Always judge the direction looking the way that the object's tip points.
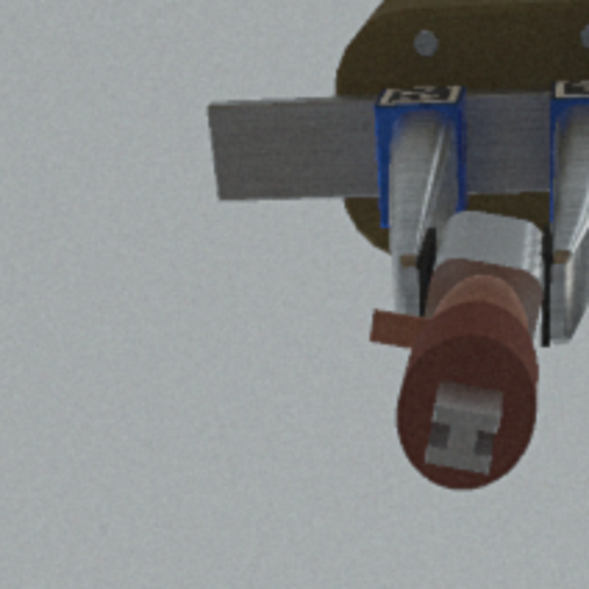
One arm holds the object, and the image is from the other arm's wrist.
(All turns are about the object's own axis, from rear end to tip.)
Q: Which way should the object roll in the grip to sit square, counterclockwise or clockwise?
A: Clockwise
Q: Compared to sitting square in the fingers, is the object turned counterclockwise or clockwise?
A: Counterclockwise
